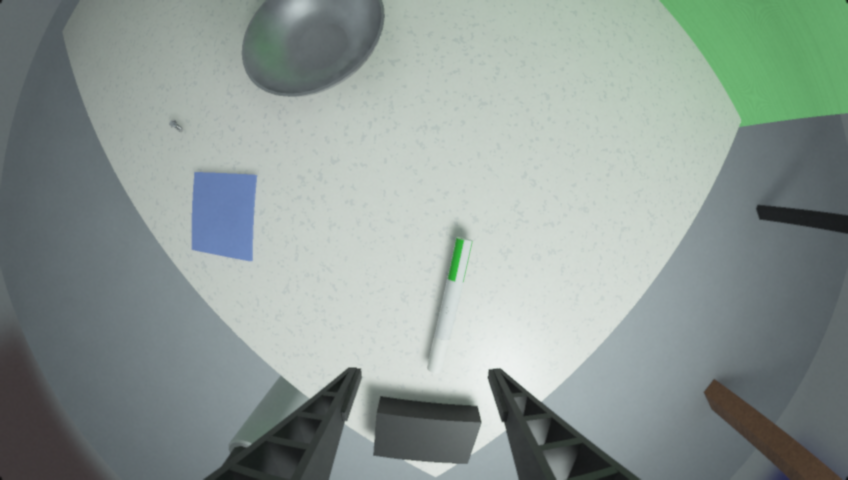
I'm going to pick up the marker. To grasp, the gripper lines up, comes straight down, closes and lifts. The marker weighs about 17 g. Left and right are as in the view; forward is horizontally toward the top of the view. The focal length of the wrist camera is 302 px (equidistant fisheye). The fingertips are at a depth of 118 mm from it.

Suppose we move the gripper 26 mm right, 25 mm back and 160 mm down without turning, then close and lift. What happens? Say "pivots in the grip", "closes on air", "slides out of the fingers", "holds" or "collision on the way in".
slides out of the fingers
